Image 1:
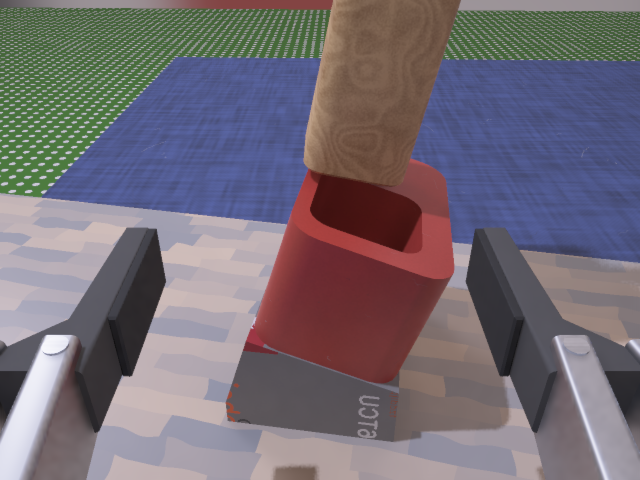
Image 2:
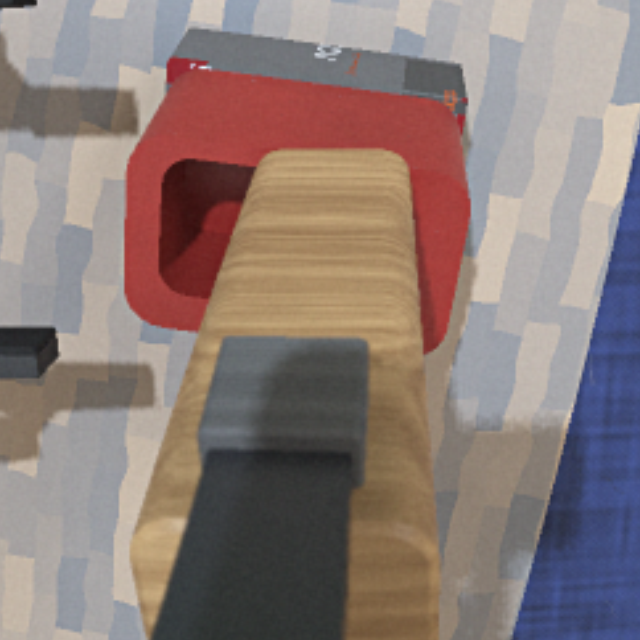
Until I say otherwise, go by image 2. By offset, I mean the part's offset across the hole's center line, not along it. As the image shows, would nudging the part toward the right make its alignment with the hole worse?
Yes
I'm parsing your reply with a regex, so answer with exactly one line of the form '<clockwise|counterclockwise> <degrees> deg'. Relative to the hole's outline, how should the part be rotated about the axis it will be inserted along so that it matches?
clockwise 8 deg
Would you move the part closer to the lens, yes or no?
No
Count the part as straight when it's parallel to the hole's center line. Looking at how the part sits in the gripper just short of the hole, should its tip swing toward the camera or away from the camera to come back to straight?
Its tip should swing 6° toward the camera.
